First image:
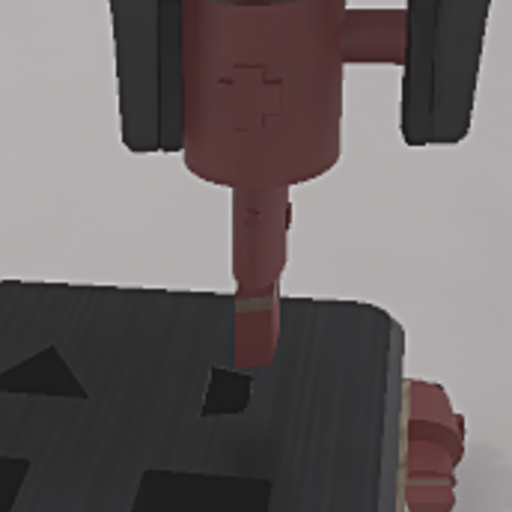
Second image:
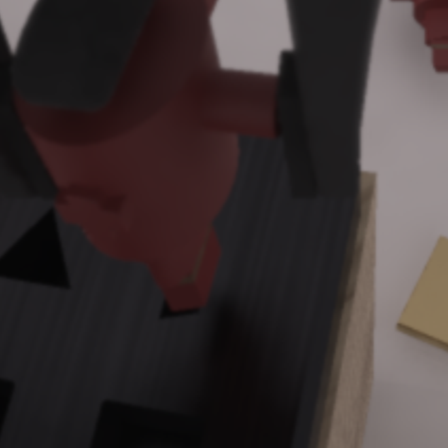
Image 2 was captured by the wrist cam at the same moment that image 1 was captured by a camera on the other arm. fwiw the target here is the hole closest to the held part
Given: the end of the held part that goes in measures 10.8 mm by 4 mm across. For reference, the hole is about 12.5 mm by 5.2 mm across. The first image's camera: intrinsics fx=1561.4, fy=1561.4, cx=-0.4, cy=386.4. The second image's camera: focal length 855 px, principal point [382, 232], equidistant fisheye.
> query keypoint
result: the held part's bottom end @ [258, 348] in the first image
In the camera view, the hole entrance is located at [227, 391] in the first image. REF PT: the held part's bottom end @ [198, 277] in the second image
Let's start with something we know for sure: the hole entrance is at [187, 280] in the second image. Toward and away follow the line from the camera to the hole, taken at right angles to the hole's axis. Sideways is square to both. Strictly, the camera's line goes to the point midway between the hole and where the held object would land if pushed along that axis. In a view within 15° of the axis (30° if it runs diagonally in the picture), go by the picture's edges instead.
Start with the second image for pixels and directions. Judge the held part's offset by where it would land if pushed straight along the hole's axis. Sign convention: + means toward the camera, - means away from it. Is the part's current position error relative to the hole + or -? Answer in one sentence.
The error is +.
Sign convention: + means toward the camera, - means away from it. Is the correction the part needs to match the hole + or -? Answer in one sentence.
The correction is -.
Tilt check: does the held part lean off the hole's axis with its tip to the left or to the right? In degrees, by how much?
0 degrees
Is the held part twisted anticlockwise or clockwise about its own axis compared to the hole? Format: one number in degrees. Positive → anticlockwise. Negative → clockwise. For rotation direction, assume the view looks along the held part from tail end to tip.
-1
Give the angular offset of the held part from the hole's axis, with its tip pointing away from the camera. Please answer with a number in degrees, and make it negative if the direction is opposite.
-1
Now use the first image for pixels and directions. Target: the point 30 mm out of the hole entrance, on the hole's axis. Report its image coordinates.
[233, 160]
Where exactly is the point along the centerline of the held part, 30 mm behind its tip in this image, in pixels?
[262, 102]
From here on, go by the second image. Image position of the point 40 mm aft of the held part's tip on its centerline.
[119, 71]
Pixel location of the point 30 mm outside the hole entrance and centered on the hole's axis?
[137, 158]
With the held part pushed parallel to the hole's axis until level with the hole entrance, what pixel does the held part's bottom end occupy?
[208, 302]
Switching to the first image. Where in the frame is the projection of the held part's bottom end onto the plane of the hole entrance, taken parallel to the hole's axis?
[256, 405]
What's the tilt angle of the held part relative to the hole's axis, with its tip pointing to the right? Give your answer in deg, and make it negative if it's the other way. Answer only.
1
